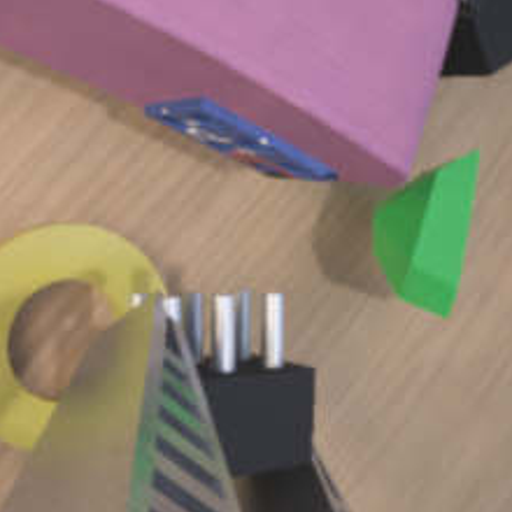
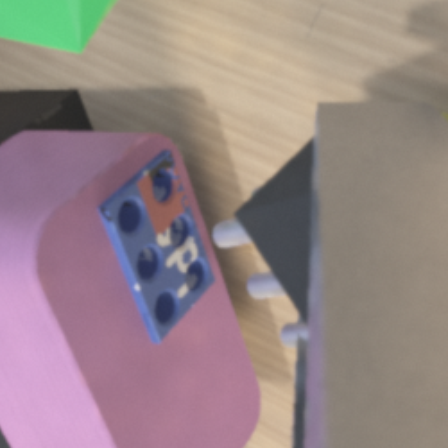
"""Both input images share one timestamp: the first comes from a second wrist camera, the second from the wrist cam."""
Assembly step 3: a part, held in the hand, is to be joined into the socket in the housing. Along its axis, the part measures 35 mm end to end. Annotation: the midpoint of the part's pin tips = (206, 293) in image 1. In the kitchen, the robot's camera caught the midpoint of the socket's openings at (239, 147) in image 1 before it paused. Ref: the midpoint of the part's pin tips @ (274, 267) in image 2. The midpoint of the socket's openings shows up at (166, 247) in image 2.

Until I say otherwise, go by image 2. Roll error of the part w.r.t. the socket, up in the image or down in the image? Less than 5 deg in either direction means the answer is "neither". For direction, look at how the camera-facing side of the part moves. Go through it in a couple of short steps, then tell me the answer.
Across its leading end, its midline runs from (237, 209) to (310, 322)
Matched to the socket, that would run from (238, 208) to (310, 323)
So it's rolled about 1° down in the image
So: neither

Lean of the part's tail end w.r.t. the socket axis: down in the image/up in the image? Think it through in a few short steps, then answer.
Leading end at (274, 267)
10 mm back along its center line: (310, 260)
If it were straight, that would be at (320, 272)
The difference has a component of 10.5 px up in the image
At about 5.41 px/mm, that's 10.5 / 5.41 = 1.9 mm
Its tail end leans asin(1.9 / 10) = 11° that way, so its leading end points down in the image
So: Up

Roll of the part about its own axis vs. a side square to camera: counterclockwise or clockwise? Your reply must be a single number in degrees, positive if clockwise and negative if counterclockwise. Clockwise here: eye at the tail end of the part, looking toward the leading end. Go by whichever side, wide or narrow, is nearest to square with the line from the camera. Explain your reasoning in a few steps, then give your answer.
Across its leading end, its midline runs from (237, 209) to (310, 322)
Square to the camera, that would run from (262, 197) to (287, 337)
So it's rolled about 30° counterclockwise
So: -30

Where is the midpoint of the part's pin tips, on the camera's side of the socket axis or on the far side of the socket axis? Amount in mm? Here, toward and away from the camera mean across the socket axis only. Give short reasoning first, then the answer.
Image 2: leading end at (274, 267), socket at (166, 247)
Image 1: leading end at (206, 293), socket at (239, 147)
Let g be the gap along the axis, d the offset away from image 2's camera, and s the offset downward in image 2
s ≈ 1.2 mm
In image 2 it looks 21.2 mm out along the axis: 0.77 g + 0.63 d = 21.2
In image 1 it looks 3.9 mm across the axis (right is positive): -0.94 d - 0.33 s = 3.9
Solving: g = 31.3 mm, d = -4.6 mm
So: 4.6 mm to the camera's side

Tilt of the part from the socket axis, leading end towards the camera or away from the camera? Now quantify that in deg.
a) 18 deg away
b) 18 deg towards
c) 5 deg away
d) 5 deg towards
a

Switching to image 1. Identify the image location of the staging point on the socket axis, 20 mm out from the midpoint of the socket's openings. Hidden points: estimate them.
(207, 236)

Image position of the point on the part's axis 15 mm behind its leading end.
(206, 367)

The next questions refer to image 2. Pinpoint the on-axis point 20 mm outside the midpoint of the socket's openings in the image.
(241, 256)

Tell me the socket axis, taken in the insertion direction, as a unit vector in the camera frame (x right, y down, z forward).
[-0.80, -0.08, 0.59]

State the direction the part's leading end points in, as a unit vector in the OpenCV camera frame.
[-0.59, 0.14, 0.79]

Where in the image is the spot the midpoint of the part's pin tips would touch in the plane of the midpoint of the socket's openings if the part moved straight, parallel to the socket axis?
(152, 251)

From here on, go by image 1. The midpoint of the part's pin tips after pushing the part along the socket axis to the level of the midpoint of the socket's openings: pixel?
(257, 151)

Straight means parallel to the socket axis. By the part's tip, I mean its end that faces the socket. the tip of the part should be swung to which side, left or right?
right

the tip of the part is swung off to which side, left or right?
left
